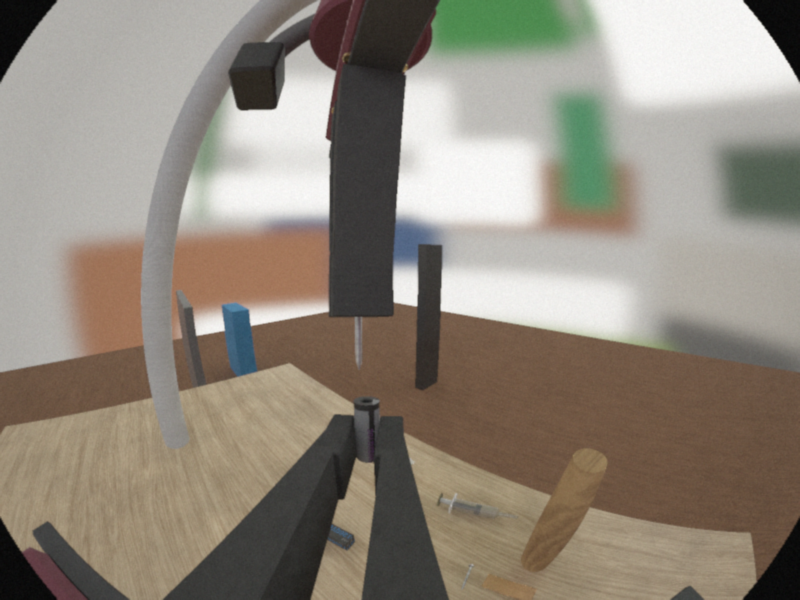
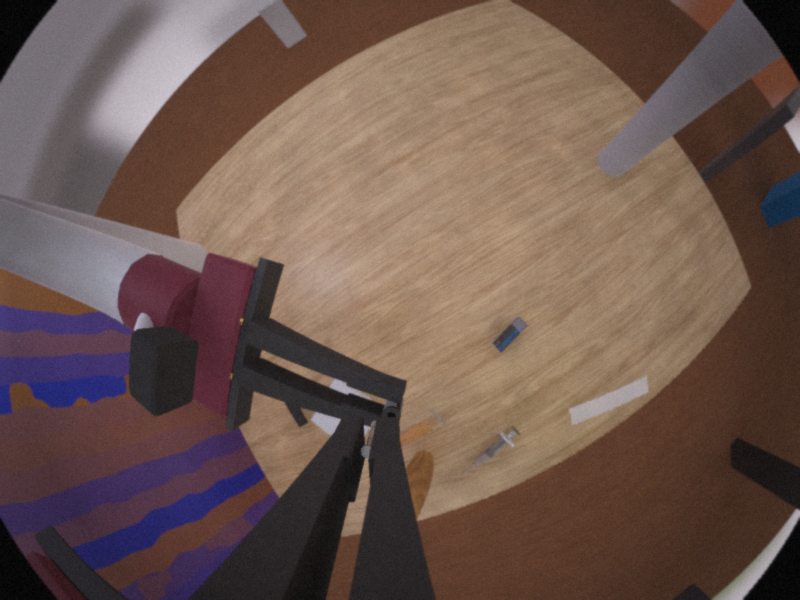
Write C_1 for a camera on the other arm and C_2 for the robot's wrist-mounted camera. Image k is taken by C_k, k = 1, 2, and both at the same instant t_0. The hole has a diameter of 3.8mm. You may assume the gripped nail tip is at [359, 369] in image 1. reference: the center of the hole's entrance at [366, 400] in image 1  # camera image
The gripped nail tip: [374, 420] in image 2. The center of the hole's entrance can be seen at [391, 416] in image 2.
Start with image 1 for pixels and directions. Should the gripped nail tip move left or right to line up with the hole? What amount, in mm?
2 mm right
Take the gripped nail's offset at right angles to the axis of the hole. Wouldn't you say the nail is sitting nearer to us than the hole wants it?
Yes
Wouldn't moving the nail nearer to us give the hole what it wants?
No
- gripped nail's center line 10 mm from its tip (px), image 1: [358, 339]
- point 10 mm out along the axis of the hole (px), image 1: [365, 374]
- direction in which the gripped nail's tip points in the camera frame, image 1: [0.01, 1.00, -0.07]
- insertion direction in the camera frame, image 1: [0.00, 1.00, 0.00]
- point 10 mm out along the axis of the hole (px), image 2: [388, 424]
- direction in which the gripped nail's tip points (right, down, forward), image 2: [0.00, 0.01, 1.00]
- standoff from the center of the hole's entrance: 13 mm
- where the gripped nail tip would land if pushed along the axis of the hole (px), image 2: [379, 409]
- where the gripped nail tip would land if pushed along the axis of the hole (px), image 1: [360, 406]
